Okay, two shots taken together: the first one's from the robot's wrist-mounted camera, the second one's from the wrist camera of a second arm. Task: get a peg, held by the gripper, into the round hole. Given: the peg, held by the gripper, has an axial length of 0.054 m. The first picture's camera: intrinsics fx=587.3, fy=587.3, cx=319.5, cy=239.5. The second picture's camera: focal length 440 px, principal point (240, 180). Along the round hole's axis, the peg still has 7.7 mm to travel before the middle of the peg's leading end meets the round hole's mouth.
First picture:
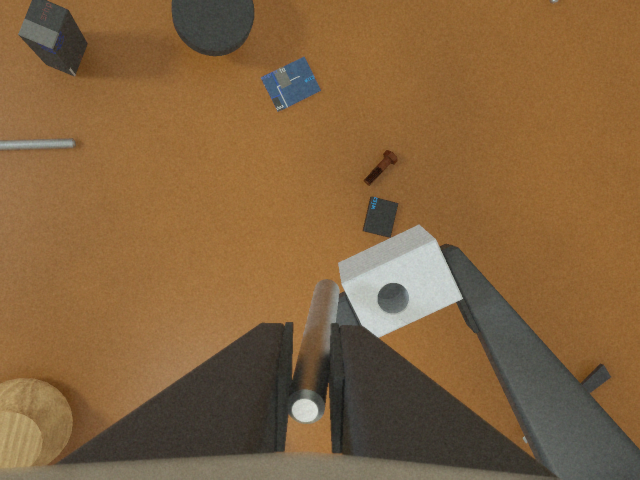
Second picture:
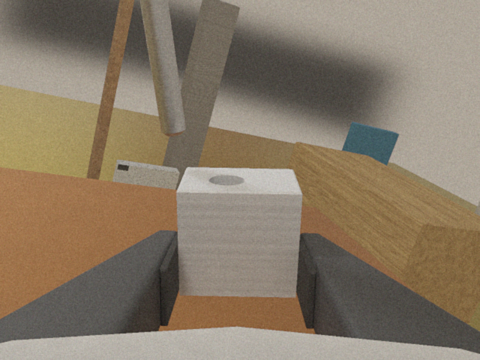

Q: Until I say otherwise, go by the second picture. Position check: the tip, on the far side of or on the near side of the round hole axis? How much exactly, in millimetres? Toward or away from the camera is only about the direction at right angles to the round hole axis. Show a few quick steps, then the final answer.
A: The second picture: tip at (174, 134), round hole at (226, 179)
The first picture: tip at (327, 289), round hole at (393, 298)
Let g be the gap along the axis, d the offset away from the second picture's camera, and s the offset to the right in the second picture
s ≈ -12.4 mm
In the second picture it looks 11.0 mm out along the axis: 0.95 g + 0.31 d + 0.02 s = 11.0
In the first picture it looks -8.5 mm out along the axis: 0.3 g - 0.95 d - 0.1 s = -8.5
Solving: g = 7.7 mm, d = 12.7 mm
Answer: 12.7 mm to the far side
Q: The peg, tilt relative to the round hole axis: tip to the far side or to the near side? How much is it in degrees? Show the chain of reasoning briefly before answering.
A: If it were straight, the peg would be seen about 78° from end-on
It's seen about 76° from end-on
Its tail end leans 78 - 76 = 2° to the near side, so its tip points to the far side
Answer: 2° to the far side
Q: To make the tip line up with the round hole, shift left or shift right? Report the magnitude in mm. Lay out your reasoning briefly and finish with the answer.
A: Tip at (174, 134), round hole at (226, 179)
Gap along the axis ≈ 7.7 mm
Pushed straight in, it lands at (175, 164)
Its miss has a component of 51.6 px left
Scale that way ≈ 4.17 px/mm
Offset = 51.6 / 4.17 = 12.4 mm
Answer: 12.4 mm right
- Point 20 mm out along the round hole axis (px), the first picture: (404, 322)
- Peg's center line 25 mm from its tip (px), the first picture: (319, 332)
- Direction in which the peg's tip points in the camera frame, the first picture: [0.08, -0.26, 0.96]
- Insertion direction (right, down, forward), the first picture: [0.00, -0.18, 0.98]
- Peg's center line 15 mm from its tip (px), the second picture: (164, 72)
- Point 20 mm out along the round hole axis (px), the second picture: (227, 90)
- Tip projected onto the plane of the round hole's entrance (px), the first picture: (326, 281)
